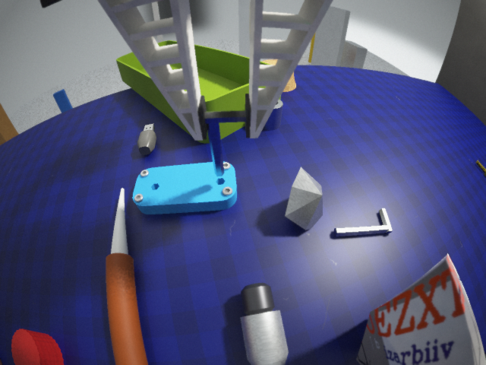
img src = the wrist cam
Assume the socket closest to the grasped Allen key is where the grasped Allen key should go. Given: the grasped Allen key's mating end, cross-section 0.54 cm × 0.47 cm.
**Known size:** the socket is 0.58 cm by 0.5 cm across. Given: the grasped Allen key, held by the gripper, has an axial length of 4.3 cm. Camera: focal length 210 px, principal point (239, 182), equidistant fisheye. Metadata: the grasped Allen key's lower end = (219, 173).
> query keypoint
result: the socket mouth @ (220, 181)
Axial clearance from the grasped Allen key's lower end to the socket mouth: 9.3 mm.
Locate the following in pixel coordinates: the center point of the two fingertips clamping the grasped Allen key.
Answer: (226, 130)

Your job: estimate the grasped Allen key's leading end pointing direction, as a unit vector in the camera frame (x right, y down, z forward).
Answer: [0.01, 0.55, 0.84]

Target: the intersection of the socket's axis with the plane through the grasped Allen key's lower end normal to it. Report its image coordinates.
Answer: (219, 170)

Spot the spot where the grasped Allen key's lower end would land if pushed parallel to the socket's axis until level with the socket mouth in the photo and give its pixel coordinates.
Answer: (221, 183)

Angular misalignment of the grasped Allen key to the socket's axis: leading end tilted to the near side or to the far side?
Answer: Far side

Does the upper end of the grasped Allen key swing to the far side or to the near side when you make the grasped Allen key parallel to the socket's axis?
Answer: Far side

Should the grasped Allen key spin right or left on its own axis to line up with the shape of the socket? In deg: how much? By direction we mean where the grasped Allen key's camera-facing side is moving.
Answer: Unclear from this view: probably between 7° left and 27° right. A closer look or another angle would help.

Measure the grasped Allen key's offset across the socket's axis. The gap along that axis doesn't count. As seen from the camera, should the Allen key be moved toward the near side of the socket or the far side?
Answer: far

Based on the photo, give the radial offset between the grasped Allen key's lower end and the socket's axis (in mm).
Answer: 1.9 mm
